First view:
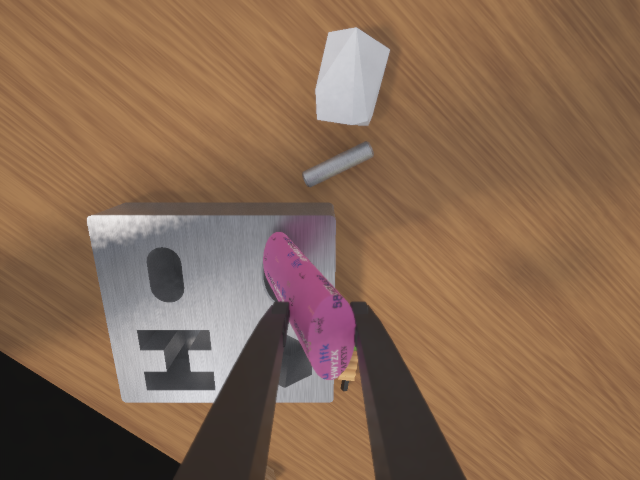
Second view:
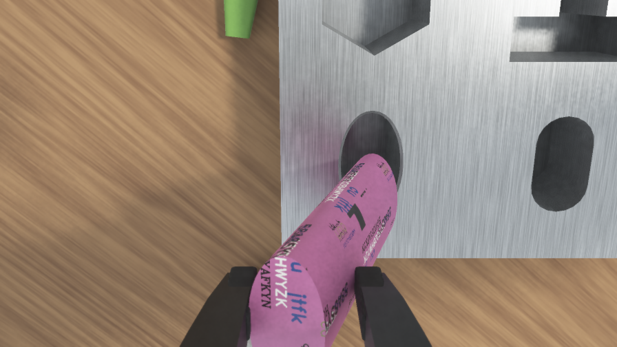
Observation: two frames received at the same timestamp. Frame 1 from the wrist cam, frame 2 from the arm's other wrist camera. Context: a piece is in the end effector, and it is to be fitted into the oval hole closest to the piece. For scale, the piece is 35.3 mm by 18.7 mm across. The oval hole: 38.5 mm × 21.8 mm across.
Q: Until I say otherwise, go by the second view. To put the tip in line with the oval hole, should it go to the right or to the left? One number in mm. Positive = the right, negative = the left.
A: 3.8
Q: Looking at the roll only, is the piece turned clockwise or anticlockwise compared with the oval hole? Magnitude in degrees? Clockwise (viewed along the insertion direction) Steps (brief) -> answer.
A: Across its tip, its midline runs from x=347, y=197 to x=397, y=203
Matched to the oval hole, that would run from x=347, y=197 to x=397, y=203
So it's rolled about 0°
Answer: 0 degrees
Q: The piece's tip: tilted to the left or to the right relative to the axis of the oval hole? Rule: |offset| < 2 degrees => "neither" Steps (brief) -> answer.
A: Tip at x=371, y=200
50 mm back along its center line: x=332, y=258
If it were straight, that would be at x=391, y=262
The difference has a component of 54.8 px to the left
At about 3.55 px/mm, that's 54.8 / 3.55 = 15.4 mm
Its back end leans asin(15.4 / 50) = 18° that way, so its tip points to the right
Answer: Right
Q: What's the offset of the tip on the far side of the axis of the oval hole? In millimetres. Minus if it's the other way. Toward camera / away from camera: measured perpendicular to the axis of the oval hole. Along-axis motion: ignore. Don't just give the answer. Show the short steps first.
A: The second view: tip at x=371, y=200, oval hole at x=370, y=165
The first view: tip at x=279, y=260, oval hole at x=280, y=275
Let g be the gap along the axis, d the offset away from the second view's camera, and s the offset to the right in the second view
s ≈ -3.8 mm
In the second view it looks 12.1 mm out along the axis: 0.31 g + 0.95 d + 0.03 s = 12.1
In the first view it looks -7.9 mm out along the axis: 0.4 g - 0.75 d + 0.53 s = -7.9
Solving: g = 5.8 mm, d = 11.0 mm
Answer: 11.0
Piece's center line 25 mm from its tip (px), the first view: x=289, y=276
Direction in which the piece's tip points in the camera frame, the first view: [-0.33, -0.28, 0.90]
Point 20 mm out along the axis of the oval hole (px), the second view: x=377, y=182
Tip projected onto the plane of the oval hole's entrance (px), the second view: x=370, y=195
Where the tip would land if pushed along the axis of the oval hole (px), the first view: x=280, y=257
